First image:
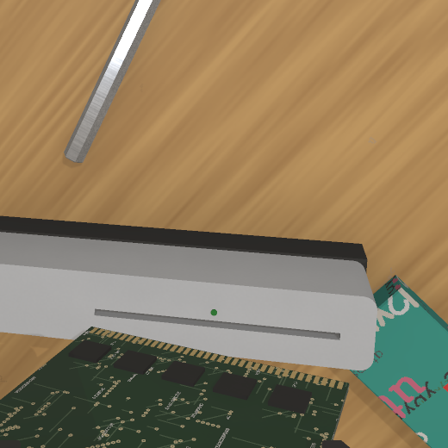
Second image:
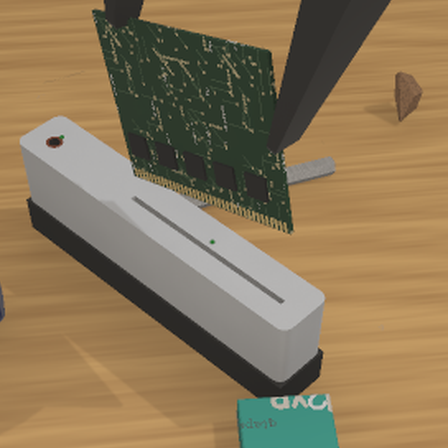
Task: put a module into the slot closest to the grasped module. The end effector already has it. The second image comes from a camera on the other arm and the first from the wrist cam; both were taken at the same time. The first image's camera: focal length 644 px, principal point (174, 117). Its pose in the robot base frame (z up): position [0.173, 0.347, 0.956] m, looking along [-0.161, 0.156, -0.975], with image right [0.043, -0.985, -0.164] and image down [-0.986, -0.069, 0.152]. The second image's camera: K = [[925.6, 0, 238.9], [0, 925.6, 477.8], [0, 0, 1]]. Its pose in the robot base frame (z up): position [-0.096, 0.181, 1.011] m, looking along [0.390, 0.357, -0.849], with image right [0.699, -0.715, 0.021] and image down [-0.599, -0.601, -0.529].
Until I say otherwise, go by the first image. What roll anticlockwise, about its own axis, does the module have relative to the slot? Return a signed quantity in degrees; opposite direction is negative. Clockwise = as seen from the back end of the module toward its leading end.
+1

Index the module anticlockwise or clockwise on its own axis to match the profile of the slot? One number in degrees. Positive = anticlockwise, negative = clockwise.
-1

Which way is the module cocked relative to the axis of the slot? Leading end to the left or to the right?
Right

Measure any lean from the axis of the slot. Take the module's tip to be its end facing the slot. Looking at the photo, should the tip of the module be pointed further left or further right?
It should be pointed further left.

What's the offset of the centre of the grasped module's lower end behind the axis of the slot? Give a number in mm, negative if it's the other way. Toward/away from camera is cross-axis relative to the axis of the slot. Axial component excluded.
-2

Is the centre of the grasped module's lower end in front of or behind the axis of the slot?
In front
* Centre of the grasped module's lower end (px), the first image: (209, 354)
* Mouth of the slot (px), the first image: (213, 324)
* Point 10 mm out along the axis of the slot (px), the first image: (210, 339)
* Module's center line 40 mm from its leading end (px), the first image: (146, 437)
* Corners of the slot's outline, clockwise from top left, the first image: (97, 309), (336, 332), (336, 339), (97, 315)
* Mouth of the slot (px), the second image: (204, 247)
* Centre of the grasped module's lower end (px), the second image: (209, 202)
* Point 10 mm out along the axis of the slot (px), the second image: (204, 227)
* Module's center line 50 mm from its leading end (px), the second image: (180, 59)
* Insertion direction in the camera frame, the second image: [-0.02, 0.53, 0.85]
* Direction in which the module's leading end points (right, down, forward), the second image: [0.15, 0.67, 0.73]
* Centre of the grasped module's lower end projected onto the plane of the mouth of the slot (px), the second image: (209, 247)
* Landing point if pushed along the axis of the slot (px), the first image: (217, 320)
